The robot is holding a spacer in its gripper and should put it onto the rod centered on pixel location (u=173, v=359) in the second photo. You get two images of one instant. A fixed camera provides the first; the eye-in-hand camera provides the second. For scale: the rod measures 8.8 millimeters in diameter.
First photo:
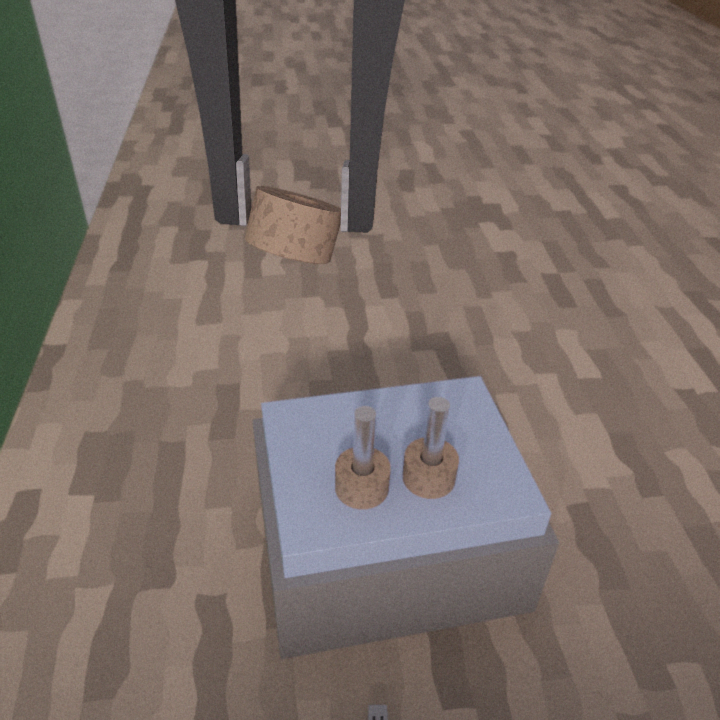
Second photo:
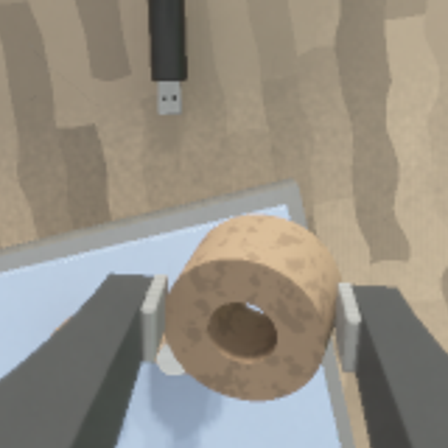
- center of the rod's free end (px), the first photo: (365, 413)
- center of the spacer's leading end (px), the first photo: (287, 250)
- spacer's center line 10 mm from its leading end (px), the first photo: (296, 214)
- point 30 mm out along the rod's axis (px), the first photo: (367, 355)
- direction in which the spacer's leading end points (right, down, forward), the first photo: [-0.27, 0.91, 0.30]
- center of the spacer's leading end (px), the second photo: (265, 284)
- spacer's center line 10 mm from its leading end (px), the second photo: (249, 318)
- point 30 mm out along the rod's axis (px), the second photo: (161, 389)
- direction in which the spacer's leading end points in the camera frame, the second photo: [0.27, -0.56, 0.78]
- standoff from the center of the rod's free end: 94.8 mm
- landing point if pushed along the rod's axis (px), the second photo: (263, 228)
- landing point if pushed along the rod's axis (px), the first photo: (298, 478)
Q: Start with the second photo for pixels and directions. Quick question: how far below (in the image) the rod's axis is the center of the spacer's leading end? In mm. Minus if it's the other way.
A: -34.6
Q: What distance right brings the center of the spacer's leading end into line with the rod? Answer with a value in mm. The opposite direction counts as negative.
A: -23.3
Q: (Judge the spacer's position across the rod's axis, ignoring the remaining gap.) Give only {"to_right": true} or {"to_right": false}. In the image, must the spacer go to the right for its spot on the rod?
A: {"to_right": false}
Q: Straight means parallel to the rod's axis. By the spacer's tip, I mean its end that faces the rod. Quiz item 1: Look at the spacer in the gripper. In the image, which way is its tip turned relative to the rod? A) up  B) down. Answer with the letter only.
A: A
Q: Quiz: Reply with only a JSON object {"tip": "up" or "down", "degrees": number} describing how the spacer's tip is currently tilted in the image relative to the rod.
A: {"tip": "up", "degrees": 21}
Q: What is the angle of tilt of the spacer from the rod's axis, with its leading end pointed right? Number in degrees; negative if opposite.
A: 14
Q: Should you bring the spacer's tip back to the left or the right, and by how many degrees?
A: The left, 14°
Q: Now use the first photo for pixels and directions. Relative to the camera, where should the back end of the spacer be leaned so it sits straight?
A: Toward the camera
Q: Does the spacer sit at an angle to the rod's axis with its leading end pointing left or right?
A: left
